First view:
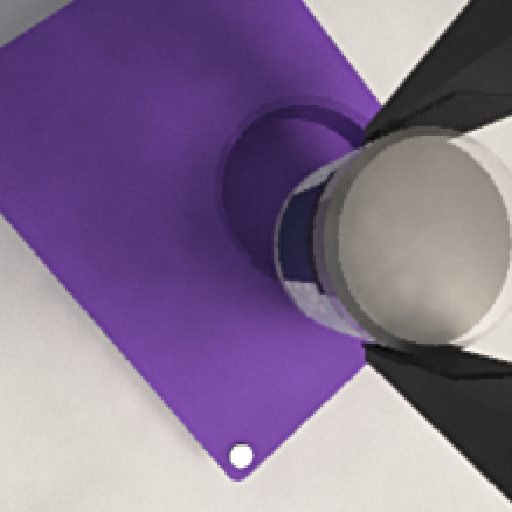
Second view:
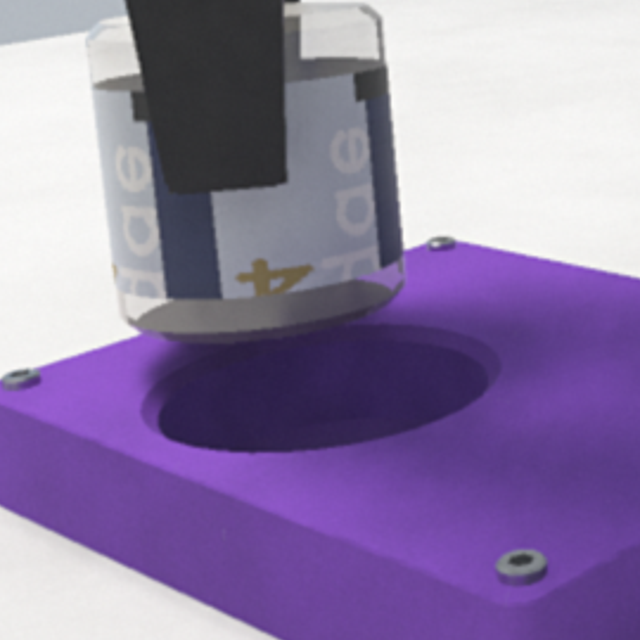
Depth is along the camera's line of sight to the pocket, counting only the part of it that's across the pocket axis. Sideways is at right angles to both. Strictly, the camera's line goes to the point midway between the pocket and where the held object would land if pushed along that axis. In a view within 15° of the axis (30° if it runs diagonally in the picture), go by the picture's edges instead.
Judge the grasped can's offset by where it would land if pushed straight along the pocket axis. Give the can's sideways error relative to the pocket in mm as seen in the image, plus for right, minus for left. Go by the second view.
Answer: -7.1 mm

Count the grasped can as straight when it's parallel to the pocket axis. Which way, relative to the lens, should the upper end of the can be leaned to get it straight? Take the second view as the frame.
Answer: Toward the lens

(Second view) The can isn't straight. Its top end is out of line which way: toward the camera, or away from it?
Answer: away

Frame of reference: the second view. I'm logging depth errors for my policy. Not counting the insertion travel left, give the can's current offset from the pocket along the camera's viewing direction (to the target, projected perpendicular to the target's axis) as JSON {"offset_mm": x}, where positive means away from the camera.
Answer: {"offset_mm": 15.8}

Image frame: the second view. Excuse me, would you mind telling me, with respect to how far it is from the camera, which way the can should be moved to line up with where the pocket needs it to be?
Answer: Nearer the camera

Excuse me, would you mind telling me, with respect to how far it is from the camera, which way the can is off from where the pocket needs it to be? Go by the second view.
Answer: Too far from the camera
